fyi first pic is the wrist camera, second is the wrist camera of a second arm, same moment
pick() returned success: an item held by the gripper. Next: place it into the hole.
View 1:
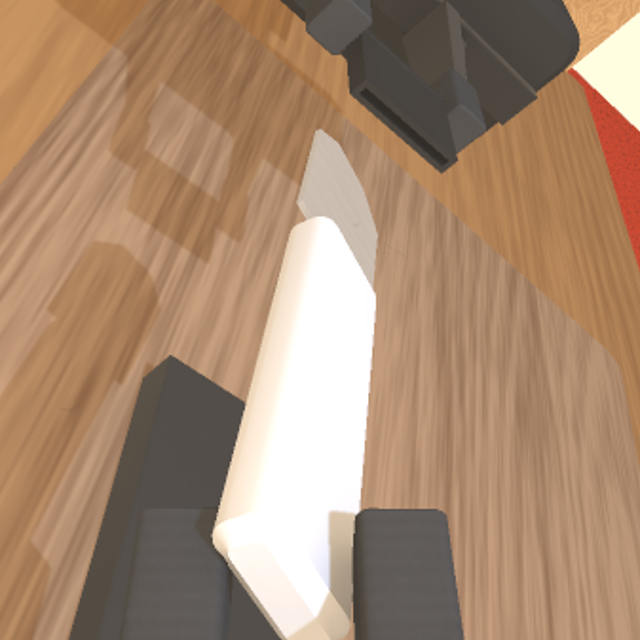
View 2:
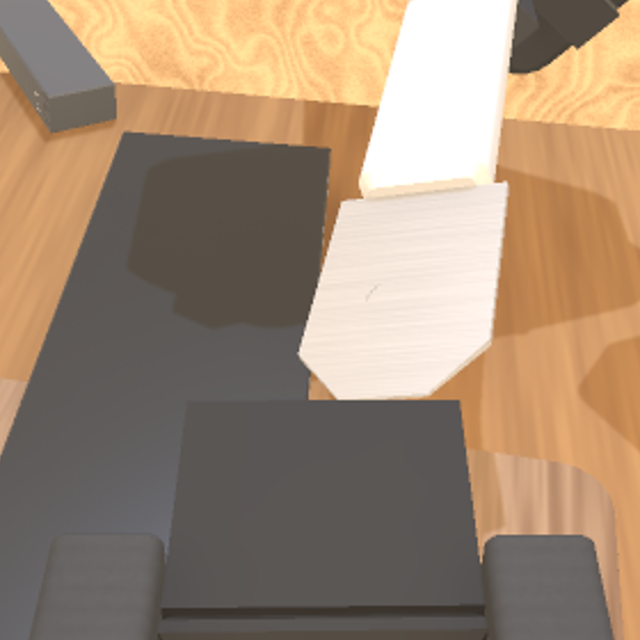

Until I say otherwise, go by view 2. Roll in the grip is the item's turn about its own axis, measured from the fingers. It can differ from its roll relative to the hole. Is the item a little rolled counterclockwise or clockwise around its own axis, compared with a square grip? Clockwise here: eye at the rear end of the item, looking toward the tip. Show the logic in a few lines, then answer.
Across its tip, its midline runs from (339, 400) to (427, 395)
Square in the fingers, that would run from (350, 415) to (416, 380)
So it's rolled about 28° counterclockwise
Final answer: counterclockwise

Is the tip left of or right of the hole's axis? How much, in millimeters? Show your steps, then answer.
Tip at (382, 398), hole at (323, 415)
Gap along the axis ≈ 11.6 mm
Pushed straight in, it lands at (387, 475)
Its miss has a component of 61.4 px right
Scale that way ≈ 9.07 px/mm
Offset = 61.4 / 9.07 = 6.8 mm
Final answer: right, 6.8 mm

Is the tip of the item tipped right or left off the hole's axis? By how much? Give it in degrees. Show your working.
Tip at (382, 398)
50 mm back along its center line: (432, 150)
If it were straight, that would be at (369, 156)
The difference has a component of 62.9 px right
At about 6.45 px/mm, that's 62.9 / 6.45 = 9.8 mm
Its rear end leans asin(9.8 / 50) = 11° that way, so its tip points left
Final answer: left, 11 degrees

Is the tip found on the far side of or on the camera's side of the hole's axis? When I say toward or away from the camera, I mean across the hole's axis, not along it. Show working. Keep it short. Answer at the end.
View 2: tip at (382, 398), hole at (323, 415)
View 1: tip at (350, 167), hole at (405, 128)
Let g be the gap along the axis, d the offset away from view 2's camera, and s the offset to the right in view 2
s ≈ 6.8 mm
In view 2 it looks 2.0 mm out along the axis: 0.75 g - 0.67 d + 0.02 s = 2.0
In view 1 it looks 6.0 mm out along the axis: 0.53 g + 0.45 d - 0.72 s = 6.0
Solving: g = 11.8 mm, d = 10.4 mm
Final answer: far side

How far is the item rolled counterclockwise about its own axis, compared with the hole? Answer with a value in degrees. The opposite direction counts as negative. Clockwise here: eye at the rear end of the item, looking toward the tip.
-18

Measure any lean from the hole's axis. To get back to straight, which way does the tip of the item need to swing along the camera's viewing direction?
Toward the camera
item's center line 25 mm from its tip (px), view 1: (340, 223)
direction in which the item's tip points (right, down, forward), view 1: [0.10, -0.44, 0.89]
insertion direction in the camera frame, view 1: [0.00, -0.59, 0.81]
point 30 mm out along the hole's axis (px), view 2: (323, 237)
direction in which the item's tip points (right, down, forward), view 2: [-0.17, 0.61, -0.78]
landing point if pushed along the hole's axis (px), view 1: (348, 136)
